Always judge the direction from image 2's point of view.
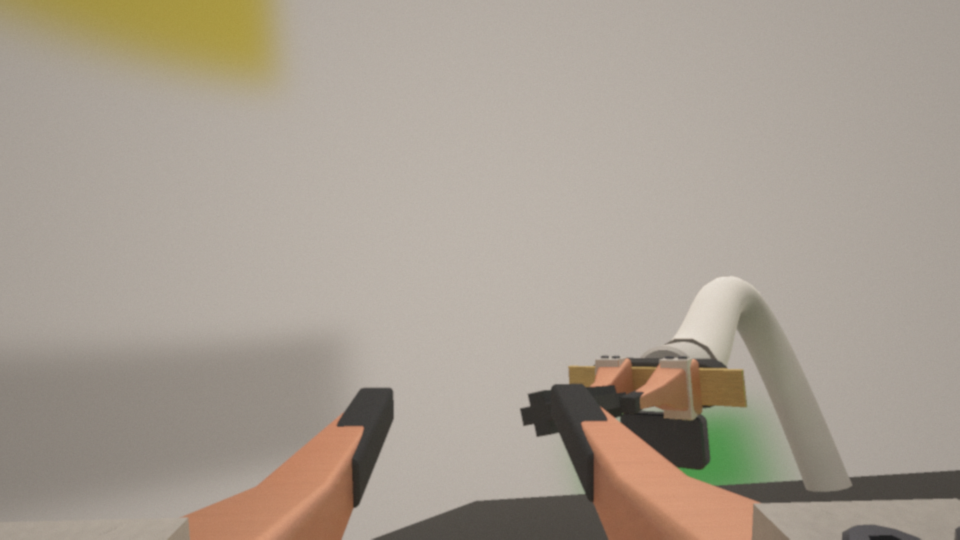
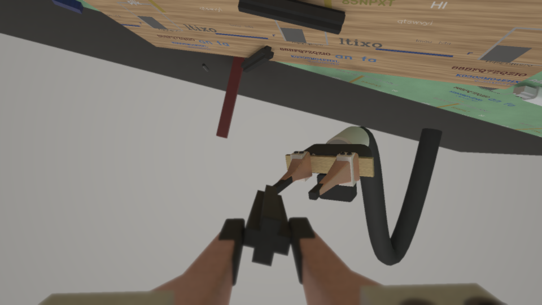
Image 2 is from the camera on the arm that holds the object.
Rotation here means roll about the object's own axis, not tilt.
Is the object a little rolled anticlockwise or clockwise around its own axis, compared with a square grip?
Clockwise
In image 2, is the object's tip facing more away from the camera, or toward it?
Away
